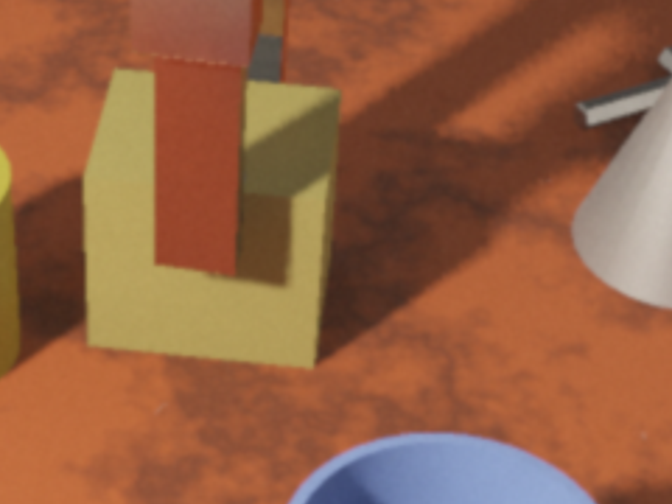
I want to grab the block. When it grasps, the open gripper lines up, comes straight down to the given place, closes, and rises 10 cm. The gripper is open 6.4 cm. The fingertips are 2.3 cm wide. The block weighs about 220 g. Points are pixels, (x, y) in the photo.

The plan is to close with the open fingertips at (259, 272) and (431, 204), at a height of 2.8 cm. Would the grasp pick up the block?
No.
